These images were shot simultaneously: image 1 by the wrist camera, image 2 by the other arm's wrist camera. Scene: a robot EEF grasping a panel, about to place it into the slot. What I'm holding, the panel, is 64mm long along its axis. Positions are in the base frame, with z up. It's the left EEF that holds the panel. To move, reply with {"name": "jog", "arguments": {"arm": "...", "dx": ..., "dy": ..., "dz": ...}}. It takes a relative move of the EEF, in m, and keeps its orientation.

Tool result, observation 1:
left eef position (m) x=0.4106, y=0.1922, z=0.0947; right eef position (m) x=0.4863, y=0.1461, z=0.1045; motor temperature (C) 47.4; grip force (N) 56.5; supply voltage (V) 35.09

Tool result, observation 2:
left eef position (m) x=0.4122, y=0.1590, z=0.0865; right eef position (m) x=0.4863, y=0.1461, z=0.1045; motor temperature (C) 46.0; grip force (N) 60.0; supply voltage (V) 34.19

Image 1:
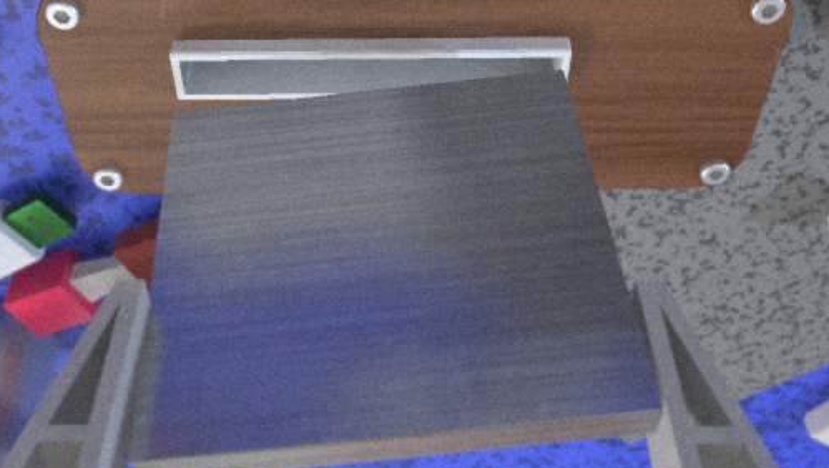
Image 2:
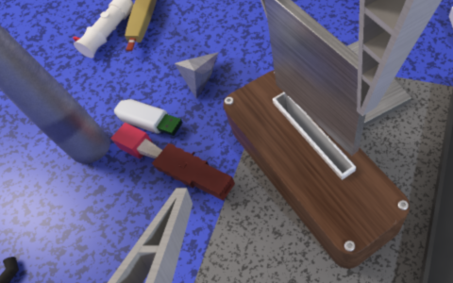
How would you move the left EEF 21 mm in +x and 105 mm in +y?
{"name": "jog", "arguments": {"arm": "left", "dx": 0.0210, "dy": 0.1050, "dz": 0.0000}}
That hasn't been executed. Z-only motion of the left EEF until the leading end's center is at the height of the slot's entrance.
{"name": "jog", "arguments": {"arm": "left", "dx": 0.0000, "dy": 0.0000, "dz": -0.0110}}
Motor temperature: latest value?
46.0 C
